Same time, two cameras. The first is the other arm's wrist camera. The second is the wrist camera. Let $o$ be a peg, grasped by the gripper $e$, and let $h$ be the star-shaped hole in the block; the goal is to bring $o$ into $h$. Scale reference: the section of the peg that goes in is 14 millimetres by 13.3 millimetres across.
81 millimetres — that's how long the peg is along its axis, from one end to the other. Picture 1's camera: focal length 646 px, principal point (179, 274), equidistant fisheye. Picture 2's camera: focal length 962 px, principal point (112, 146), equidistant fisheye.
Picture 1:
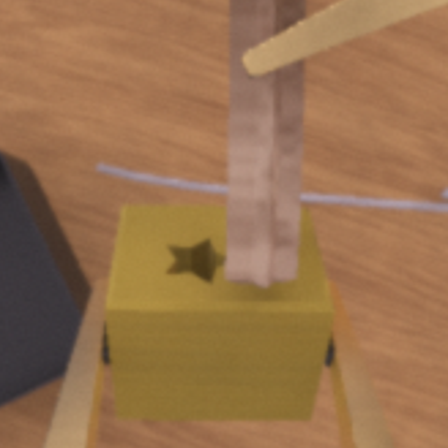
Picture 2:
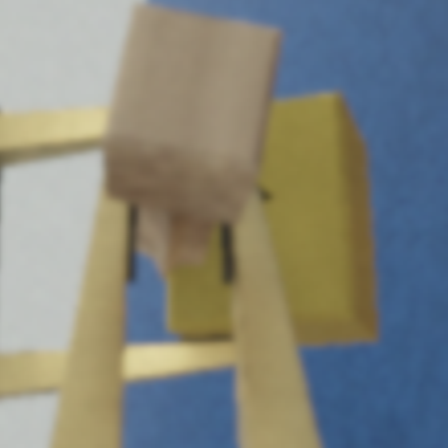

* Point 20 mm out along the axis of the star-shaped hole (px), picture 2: (203, 159)
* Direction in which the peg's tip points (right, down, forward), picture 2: [0.02, 0.34, 0.94]
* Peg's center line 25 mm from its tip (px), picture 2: (175, 212)
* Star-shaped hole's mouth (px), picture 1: (198, 259)
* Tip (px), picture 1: (258, 279)

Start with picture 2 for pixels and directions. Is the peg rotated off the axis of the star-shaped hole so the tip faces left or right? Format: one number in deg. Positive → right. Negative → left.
-22

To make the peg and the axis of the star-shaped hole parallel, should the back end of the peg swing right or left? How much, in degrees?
22 deg left
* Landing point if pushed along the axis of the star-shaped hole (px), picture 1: (257, 297)
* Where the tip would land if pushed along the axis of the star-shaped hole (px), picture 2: (177, 251)
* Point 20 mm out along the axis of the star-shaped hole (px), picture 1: (199, 179)
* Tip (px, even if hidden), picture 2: (169, 246)

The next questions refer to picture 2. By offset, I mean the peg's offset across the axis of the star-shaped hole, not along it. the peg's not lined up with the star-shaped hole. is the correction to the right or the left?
to the right

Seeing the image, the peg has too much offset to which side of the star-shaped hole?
The left

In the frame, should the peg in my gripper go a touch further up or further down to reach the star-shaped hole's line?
up

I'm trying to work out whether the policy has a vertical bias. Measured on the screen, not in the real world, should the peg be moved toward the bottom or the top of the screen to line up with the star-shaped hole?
Top
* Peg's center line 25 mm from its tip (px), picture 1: (263, 152)
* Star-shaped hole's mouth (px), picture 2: (233, 189)
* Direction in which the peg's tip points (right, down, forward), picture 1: [0.00, 0.96, 0.29]

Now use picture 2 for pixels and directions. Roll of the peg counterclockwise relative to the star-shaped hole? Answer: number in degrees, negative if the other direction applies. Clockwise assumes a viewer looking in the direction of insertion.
-12

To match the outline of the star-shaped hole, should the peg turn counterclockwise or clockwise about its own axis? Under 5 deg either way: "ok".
Counterclockwise

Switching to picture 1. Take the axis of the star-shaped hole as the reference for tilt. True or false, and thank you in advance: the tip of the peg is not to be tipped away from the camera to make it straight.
False

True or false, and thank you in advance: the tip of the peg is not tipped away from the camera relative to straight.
True
